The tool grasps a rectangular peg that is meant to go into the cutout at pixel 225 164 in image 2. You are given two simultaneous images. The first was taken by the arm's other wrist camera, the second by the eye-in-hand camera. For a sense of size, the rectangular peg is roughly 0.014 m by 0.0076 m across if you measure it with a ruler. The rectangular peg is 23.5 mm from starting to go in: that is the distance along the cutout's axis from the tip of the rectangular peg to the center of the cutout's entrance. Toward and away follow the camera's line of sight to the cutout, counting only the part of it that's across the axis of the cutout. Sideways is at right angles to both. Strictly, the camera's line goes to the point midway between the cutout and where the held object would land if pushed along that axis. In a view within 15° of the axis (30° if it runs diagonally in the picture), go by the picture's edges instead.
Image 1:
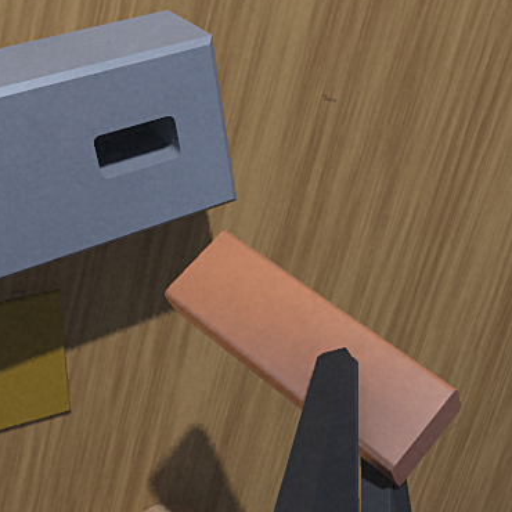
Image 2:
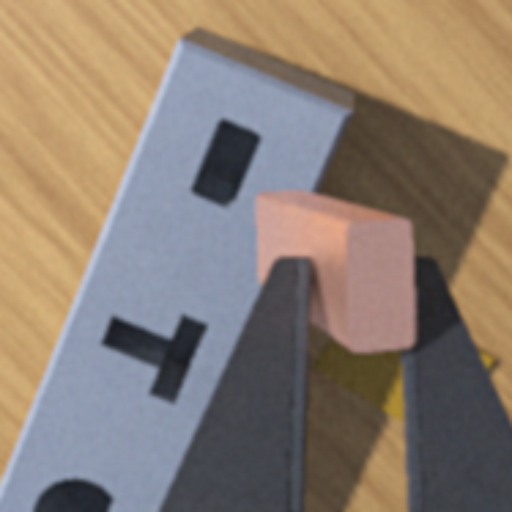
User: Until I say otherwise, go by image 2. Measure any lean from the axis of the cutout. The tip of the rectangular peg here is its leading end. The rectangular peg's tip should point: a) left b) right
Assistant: b
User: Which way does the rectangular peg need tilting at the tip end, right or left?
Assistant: Right
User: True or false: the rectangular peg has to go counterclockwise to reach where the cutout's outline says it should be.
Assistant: False.
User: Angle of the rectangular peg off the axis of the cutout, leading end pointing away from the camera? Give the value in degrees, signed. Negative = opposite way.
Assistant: 16.5
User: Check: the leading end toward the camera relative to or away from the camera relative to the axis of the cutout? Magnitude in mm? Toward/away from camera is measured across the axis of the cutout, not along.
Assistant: Away, 1 mm
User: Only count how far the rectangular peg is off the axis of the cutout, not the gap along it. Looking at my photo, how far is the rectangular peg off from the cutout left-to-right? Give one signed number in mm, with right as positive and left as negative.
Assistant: +13 mm
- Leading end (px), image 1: (202, 272)
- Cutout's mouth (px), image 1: (138, 147)
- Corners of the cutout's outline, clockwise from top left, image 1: (92, 137), (173, 114), (181, 156), (102, 180)
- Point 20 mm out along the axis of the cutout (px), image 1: (185, 190)
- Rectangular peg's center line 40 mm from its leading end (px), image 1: (401, 418)
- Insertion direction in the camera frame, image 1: [-0.53, -0.41, 0.74]
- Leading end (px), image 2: (282, 238)
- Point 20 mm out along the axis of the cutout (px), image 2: (208, 194)
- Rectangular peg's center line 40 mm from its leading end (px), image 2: (367, 278)
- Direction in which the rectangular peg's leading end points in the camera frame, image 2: [-0.29, 0.01, 0.96]
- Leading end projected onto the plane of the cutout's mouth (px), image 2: (292, 197)
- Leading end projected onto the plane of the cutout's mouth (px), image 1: (148, 214)
